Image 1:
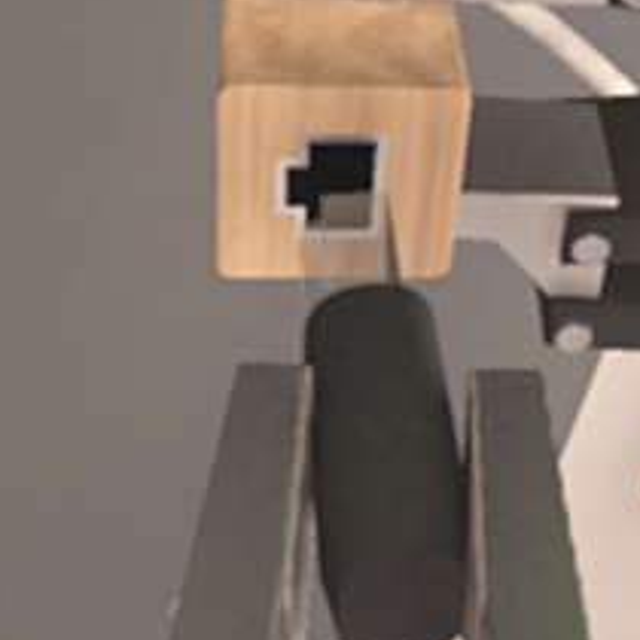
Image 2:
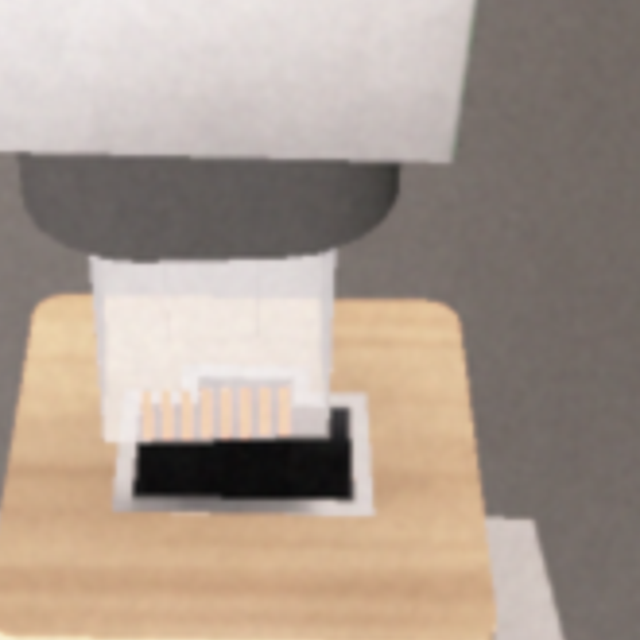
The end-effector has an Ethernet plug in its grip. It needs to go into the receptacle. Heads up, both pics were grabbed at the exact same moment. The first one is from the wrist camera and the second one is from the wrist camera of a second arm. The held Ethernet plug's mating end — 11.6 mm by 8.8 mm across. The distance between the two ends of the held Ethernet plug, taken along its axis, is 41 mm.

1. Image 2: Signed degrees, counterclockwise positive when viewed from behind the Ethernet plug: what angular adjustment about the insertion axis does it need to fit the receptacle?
-3
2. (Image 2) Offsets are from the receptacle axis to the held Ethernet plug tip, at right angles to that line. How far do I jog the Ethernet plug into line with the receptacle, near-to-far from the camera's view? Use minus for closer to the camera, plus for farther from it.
+1 mm
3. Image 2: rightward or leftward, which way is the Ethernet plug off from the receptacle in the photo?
leftward
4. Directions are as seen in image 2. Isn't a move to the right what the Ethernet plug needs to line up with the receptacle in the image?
Yes
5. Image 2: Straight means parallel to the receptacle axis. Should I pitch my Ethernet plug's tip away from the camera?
No.
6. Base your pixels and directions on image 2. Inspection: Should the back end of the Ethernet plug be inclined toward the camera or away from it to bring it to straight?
The back end should be inclined 3° away from the camera.
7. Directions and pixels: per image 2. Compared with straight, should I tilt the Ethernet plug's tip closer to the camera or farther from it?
Closer to the camera.
